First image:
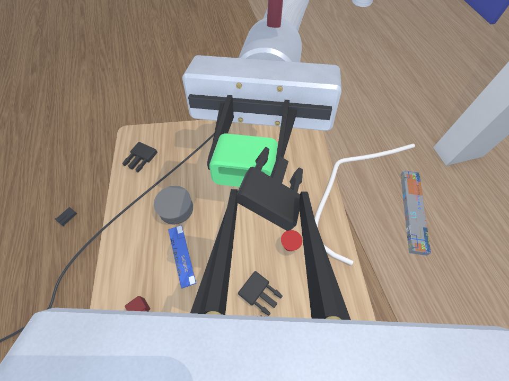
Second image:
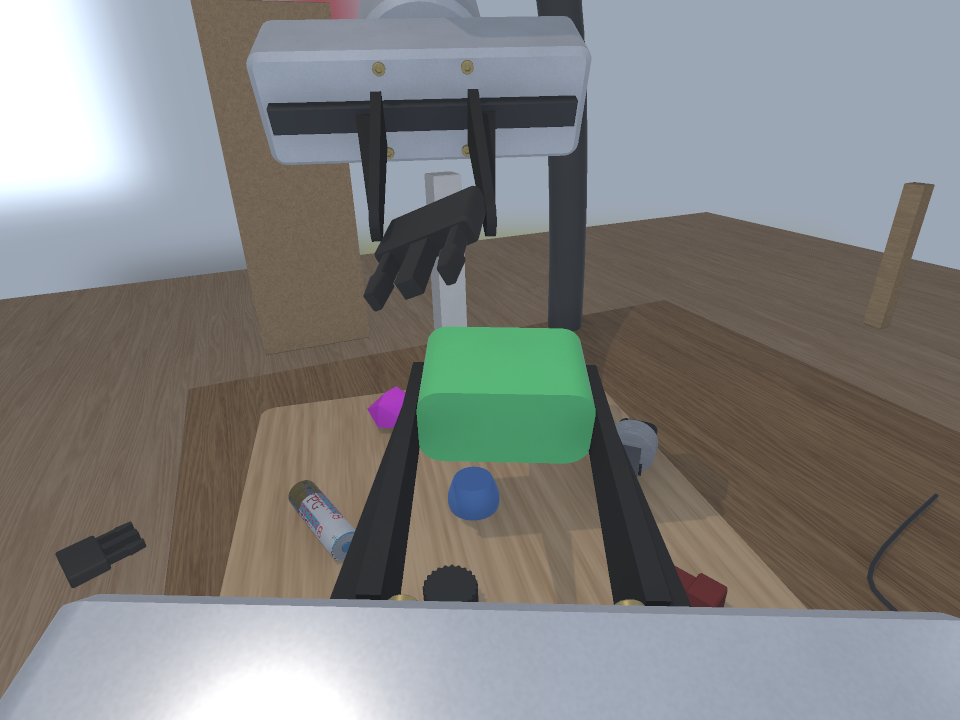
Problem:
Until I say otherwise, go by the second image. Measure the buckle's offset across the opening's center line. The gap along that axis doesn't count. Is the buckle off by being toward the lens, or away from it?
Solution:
Toward the lens, 14 mm.
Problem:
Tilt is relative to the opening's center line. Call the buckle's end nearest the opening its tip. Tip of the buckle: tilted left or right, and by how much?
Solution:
Left by 6°
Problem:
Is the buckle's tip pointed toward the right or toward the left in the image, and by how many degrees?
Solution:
Toward the left, 6°
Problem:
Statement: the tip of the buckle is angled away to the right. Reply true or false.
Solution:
false
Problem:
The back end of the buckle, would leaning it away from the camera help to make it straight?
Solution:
Yes
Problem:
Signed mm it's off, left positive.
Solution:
28 mm
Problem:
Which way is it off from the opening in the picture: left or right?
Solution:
Left
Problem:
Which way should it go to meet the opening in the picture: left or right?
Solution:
Right
